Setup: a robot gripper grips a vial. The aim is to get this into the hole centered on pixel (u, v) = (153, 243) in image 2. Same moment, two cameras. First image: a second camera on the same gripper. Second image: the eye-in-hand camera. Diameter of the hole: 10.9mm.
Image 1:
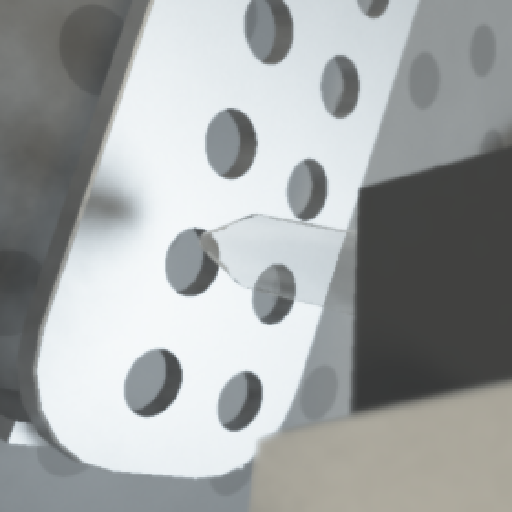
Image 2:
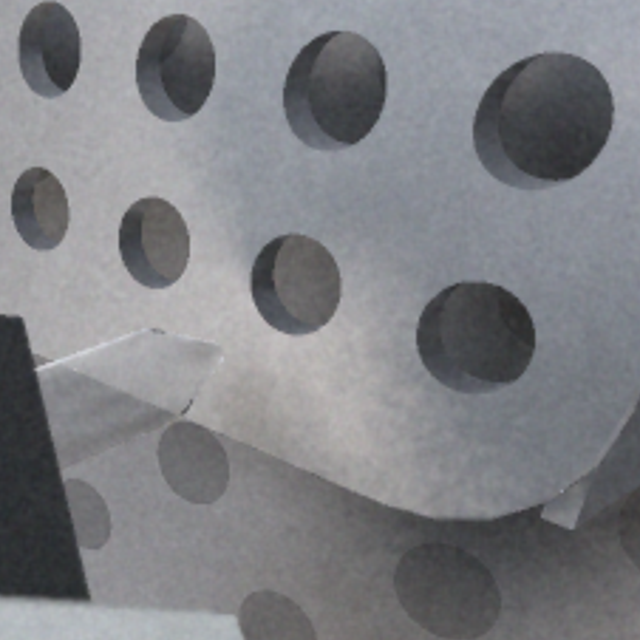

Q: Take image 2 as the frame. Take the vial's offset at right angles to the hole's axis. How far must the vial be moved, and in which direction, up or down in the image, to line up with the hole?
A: 14 mm up
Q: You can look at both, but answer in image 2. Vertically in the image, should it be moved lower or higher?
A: Higher
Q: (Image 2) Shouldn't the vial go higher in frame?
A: Yes
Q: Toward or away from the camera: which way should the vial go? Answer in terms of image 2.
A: Away from the camera
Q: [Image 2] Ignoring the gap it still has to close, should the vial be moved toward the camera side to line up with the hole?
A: No
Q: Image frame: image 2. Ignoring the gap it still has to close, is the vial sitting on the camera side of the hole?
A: Yes
